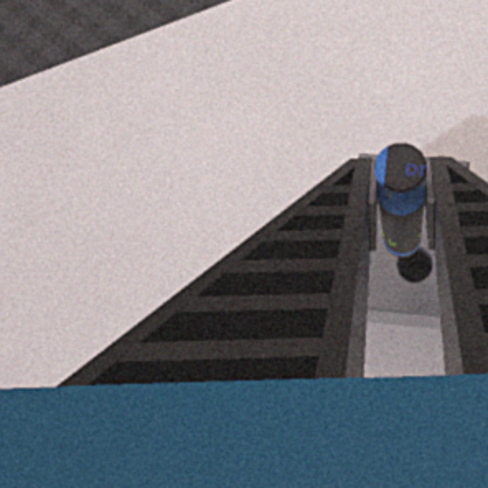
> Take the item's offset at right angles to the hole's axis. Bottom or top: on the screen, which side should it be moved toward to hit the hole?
bottom
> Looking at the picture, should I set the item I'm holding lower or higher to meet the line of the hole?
lower
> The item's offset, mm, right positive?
-1.7 mm
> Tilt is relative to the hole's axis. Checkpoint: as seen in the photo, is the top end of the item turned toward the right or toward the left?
right
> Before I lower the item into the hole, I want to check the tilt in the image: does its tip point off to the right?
No
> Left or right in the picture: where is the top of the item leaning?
Right
